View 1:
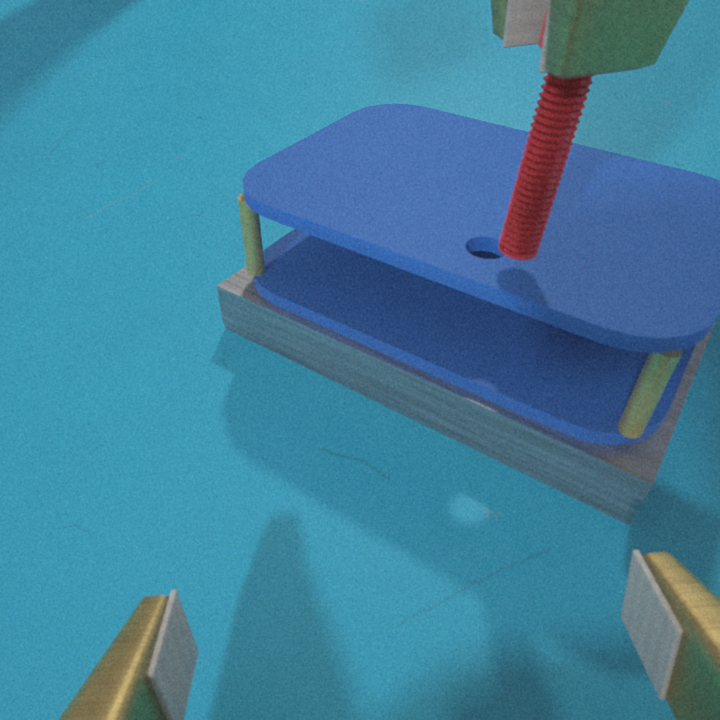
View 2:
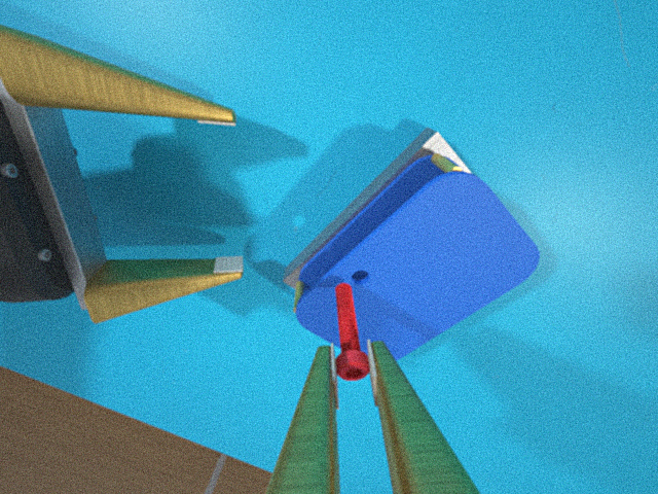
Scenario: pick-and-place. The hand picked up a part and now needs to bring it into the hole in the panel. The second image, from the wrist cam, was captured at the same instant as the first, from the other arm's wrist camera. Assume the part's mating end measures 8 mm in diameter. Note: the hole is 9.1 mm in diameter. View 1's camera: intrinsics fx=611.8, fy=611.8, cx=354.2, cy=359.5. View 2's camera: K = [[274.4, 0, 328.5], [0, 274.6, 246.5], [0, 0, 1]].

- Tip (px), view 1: (517, 250)
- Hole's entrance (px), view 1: (486, 247)
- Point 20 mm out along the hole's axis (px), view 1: (502, 157)
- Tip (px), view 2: (343, 288)
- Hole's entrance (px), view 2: (360, 277)
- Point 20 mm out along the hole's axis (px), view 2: (366, 307)
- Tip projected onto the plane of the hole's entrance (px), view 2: (342, 282)
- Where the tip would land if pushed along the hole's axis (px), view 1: (513, 269)
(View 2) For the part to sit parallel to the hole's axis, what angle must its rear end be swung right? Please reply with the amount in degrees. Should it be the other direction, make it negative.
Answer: 0
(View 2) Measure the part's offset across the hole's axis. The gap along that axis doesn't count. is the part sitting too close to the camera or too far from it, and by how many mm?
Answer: too far from the camera, 1.4 mm
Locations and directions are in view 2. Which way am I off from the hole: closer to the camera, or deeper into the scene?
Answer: Deeper into the scene.
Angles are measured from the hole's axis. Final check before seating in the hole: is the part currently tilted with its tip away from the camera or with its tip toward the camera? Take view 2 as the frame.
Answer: It is tilted with its tip 5° toward the camera.
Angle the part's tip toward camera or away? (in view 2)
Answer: away
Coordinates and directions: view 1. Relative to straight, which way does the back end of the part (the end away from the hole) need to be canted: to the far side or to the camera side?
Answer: Camera side
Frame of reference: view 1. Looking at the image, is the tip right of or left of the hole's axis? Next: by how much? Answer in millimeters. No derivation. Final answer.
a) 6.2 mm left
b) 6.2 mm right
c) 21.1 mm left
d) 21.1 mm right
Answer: b
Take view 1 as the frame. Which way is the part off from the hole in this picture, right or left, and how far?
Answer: Right, 6.2 mm
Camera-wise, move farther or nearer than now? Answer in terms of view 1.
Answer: Farther
